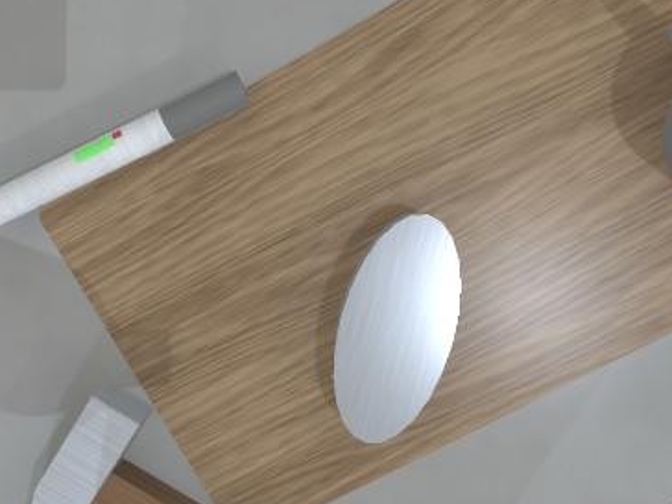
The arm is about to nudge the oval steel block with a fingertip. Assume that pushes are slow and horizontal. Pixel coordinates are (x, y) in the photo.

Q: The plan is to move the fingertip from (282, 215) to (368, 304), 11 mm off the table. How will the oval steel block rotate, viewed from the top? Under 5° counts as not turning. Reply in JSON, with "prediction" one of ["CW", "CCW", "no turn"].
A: {"prediction": "no turn"}
